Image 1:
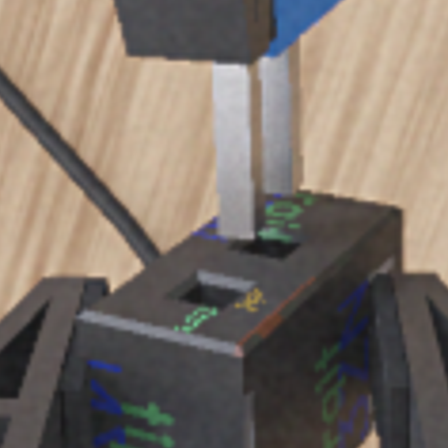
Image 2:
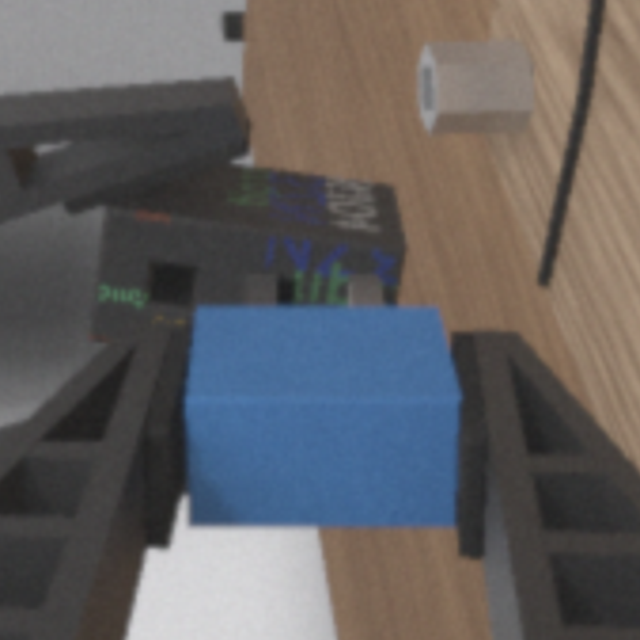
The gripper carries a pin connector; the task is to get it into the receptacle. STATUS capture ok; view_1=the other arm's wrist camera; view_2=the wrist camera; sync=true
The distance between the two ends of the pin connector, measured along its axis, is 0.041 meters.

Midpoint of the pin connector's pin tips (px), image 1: [263, 208]
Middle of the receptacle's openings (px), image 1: [240, 265]
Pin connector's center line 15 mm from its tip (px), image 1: [258, 67]
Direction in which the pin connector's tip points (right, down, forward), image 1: [0.04, 0.97, 0.23]
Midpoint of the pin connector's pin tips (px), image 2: [312, 289]
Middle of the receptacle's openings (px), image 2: [223, 294]
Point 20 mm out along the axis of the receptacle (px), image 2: [216, 371]
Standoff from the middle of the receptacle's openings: 0.1 cm
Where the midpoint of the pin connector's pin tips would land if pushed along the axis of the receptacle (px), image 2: [311, 284]
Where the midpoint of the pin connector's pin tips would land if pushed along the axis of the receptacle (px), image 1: [263, 222]

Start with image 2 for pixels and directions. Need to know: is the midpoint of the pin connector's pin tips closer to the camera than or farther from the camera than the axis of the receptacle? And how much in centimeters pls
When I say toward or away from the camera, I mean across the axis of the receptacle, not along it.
Closer, 0.2 cm

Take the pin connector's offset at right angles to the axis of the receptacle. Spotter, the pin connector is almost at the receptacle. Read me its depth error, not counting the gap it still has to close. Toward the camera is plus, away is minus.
+2 mm

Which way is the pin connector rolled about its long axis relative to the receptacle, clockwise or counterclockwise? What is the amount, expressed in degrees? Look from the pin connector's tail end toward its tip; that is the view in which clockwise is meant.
Counterclockwise, 8 degrees

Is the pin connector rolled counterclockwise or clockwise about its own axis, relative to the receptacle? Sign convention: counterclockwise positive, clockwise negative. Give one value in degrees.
8

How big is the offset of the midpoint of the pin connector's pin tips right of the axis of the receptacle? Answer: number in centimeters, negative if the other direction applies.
1.0

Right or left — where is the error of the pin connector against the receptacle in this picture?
Right

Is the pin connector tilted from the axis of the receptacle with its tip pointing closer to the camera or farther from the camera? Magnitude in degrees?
Farther, 1 degree

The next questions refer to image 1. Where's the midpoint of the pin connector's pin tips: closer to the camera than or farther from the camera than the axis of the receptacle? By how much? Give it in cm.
Farther, 1.0 cm

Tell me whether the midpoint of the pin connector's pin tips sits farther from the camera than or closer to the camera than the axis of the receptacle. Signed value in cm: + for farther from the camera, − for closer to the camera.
1.0
